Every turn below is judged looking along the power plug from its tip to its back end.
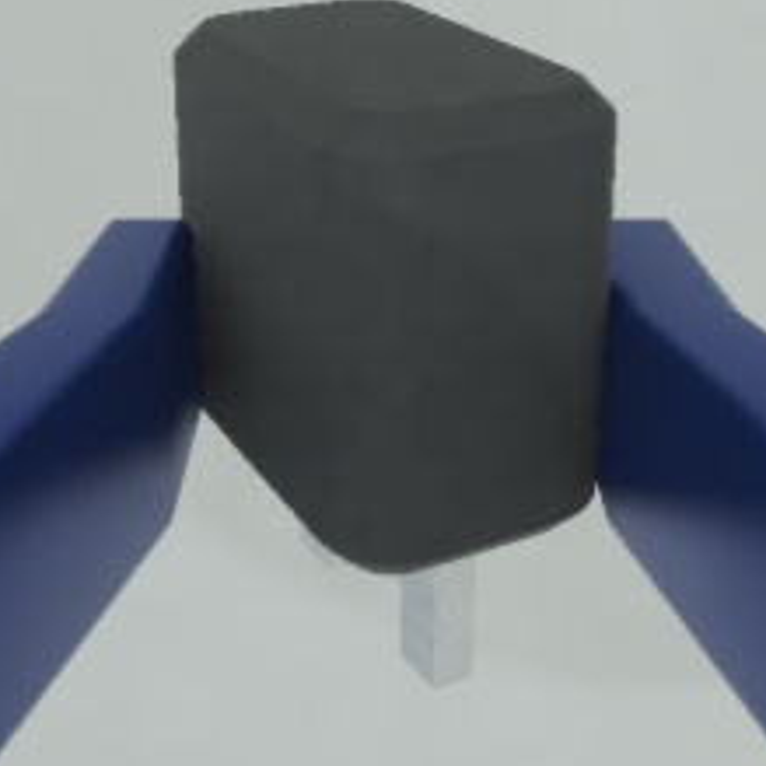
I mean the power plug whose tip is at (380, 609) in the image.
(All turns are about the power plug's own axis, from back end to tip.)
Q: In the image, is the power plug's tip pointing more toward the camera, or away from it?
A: away

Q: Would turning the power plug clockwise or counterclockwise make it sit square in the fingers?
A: counterclockwise

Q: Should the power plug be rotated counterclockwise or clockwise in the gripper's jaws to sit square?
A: counterclockwise
